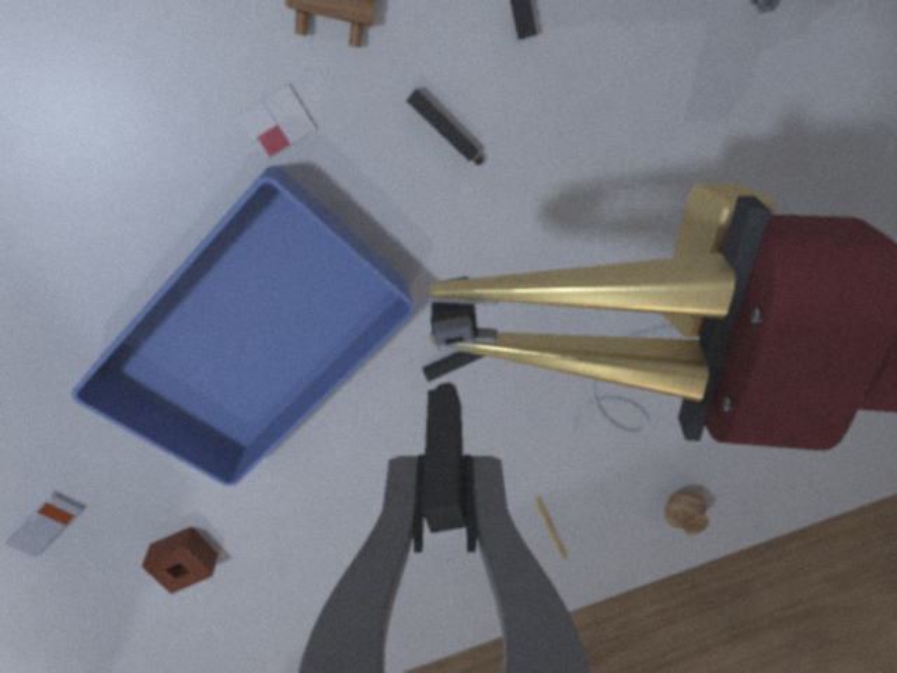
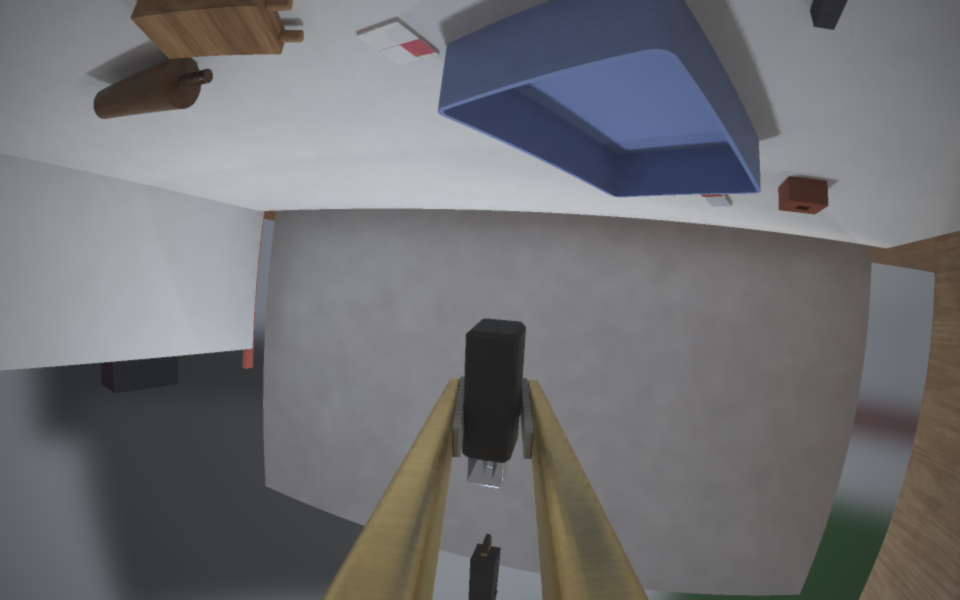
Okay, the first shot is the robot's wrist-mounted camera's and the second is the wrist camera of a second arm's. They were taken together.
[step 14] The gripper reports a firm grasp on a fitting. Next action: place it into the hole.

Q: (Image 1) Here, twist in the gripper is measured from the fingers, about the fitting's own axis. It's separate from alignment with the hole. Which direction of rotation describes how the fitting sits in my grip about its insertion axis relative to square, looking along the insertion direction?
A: Counterclockwise
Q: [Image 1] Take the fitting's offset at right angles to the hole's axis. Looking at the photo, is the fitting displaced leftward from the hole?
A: Yes
